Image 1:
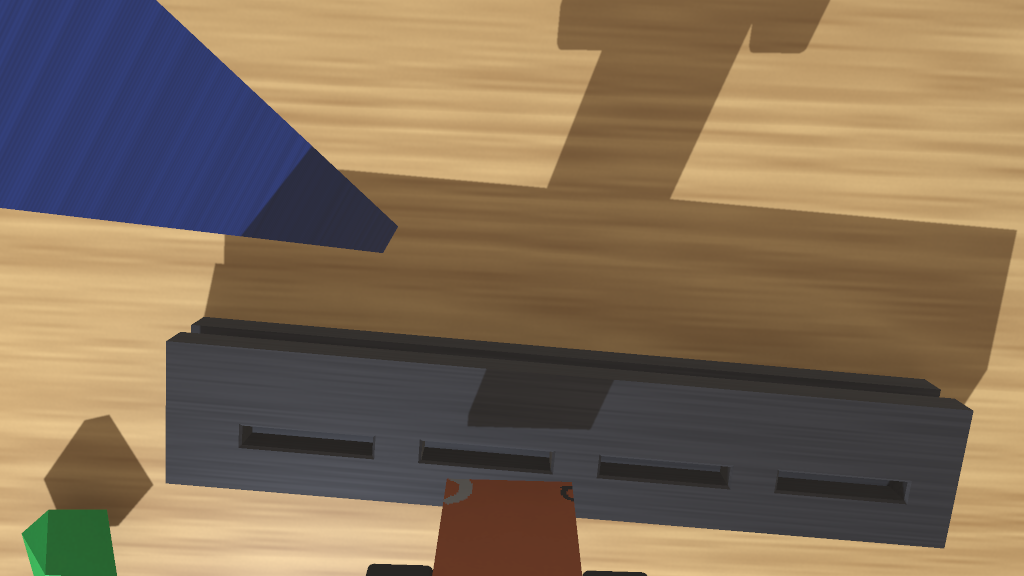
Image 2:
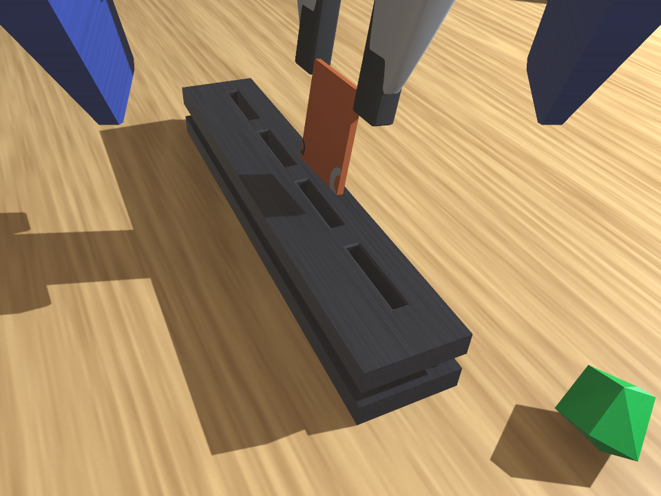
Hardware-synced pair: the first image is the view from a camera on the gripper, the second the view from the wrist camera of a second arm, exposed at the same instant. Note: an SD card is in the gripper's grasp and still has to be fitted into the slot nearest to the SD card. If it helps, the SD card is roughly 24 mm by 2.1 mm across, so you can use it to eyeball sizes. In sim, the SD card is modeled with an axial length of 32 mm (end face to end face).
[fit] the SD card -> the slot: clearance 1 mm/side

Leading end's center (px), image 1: [509, 484]
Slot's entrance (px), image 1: [486, 456]
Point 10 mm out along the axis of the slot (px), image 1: [484, 478]
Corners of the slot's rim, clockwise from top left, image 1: [422, 441], [552, 452], [550, 471], [420, 460]
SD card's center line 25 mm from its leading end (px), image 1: [507, 568]
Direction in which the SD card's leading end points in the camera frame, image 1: [0.01, -0.33, 0.94]
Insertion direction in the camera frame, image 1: [0.00, -0.20, 0.98]
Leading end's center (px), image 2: [320, 175]
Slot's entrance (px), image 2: [318, 201]
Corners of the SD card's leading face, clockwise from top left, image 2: [299, 157], [305, 156], [342, 194], [336, 195]
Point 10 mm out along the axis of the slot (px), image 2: [319, 174]
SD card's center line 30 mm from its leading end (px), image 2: [337, 81]
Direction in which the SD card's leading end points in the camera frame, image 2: [-0.16, 0.80, 0.58]
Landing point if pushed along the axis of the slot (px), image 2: [319, 191]
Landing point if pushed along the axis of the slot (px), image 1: [509, 471]
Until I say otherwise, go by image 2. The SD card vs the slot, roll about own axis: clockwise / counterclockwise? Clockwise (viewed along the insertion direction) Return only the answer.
Counterclockwise
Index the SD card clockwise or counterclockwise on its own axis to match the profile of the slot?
Clockwise
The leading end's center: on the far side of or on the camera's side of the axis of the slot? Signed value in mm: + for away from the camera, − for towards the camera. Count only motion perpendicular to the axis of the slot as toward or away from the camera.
5.4
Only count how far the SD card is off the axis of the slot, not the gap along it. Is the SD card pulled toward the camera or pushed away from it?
pushed
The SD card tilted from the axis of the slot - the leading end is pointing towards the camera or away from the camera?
Towards
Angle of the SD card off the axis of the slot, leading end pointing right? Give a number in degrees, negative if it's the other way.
-6
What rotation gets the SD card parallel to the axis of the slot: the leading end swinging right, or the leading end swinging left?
Right
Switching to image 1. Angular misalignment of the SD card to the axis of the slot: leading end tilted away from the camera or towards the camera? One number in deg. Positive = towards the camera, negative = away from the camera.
7
